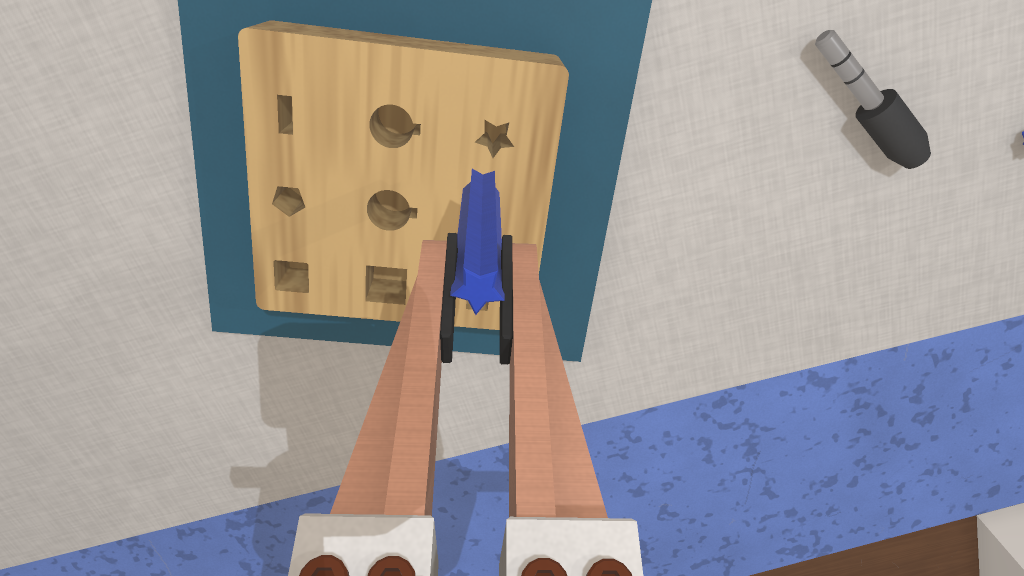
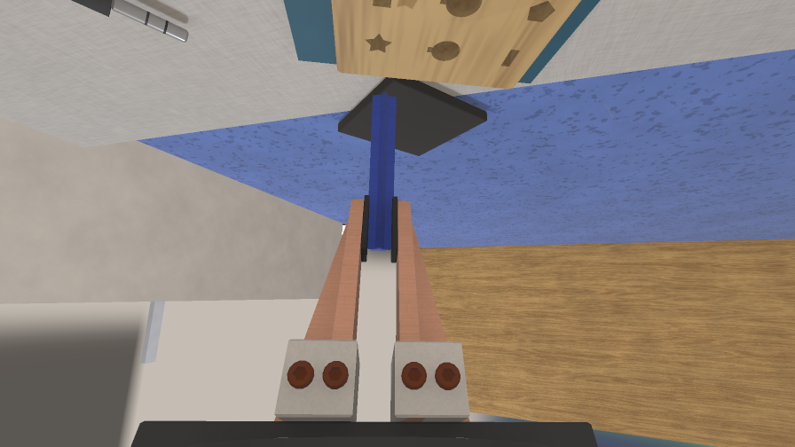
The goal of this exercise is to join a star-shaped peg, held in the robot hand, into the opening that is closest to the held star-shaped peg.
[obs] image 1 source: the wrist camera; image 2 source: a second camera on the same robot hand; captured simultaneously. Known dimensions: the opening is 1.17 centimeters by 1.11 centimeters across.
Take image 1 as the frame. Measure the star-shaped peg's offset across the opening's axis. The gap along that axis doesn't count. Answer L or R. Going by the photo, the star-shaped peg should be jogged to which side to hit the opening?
R
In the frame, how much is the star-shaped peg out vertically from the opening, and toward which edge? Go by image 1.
4.6 mm, toward the bottom edge
